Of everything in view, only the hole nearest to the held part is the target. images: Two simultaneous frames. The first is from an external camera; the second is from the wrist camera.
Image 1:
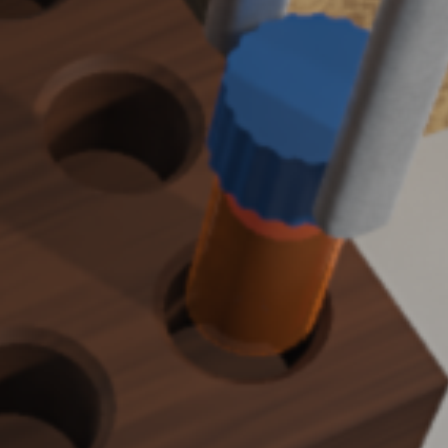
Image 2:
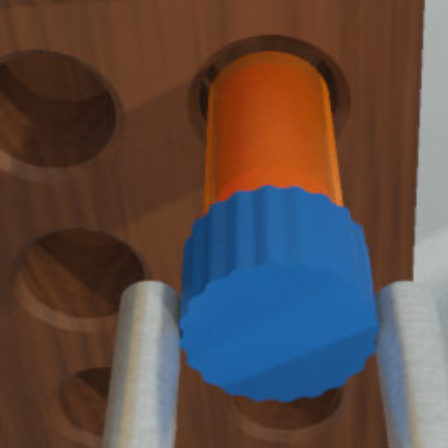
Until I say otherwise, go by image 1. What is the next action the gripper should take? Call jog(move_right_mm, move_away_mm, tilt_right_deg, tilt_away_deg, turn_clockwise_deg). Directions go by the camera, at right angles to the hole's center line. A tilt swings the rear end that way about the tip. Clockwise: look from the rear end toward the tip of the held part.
jog(-0.9, -0.8, 0, 0, 0)
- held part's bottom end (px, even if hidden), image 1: (250, 303)
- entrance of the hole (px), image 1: (242, 307)
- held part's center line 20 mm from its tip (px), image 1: (276, 216)
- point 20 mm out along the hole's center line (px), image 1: (268, 220)
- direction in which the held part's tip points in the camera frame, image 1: [0.02, 0.43, 0.90]
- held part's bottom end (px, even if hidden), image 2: (268, 99)
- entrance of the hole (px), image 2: (268, 106)
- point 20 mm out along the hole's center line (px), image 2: (272, 192)
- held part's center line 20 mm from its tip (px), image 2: (272, 185)
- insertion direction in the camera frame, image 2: [0.00, -0.61, 0.79]
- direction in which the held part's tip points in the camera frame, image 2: [0.00, -0.61, 0.79]
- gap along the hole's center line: 0.02 cm
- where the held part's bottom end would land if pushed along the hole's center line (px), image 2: (268, 99)
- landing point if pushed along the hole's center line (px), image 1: (250, 303)
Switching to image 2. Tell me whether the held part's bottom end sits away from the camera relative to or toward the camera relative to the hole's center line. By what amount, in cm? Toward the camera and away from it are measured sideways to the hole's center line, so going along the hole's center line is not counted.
0.12 cm toward
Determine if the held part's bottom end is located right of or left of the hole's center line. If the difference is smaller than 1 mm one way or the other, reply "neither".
neither
